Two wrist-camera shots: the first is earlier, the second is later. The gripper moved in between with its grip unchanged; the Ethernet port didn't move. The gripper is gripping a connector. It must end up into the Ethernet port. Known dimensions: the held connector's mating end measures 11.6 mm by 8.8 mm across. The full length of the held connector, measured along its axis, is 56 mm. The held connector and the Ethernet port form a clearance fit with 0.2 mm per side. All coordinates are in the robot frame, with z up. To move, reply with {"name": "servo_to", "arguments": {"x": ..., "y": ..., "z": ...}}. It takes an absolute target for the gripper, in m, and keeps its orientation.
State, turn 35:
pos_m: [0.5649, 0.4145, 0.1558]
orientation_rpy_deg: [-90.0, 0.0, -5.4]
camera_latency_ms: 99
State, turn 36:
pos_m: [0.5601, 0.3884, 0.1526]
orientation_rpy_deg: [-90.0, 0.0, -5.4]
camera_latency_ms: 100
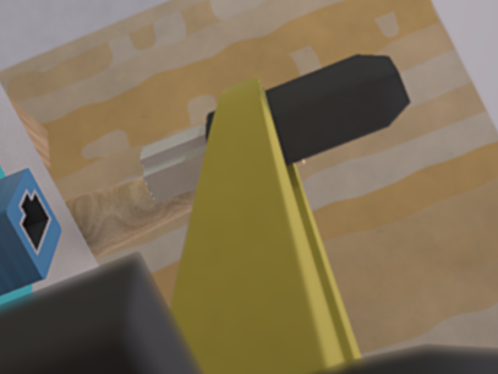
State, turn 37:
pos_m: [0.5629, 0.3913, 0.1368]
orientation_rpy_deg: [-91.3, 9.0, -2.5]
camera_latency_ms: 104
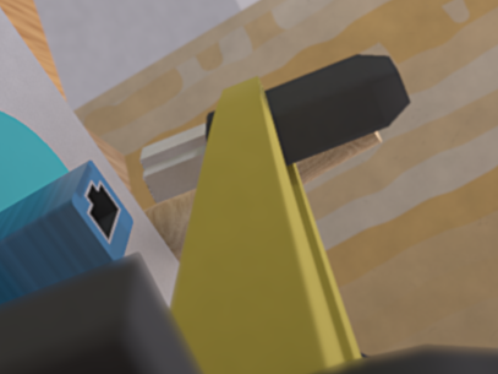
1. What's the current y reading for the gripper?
0.3913 m
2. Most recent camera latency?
104 ms
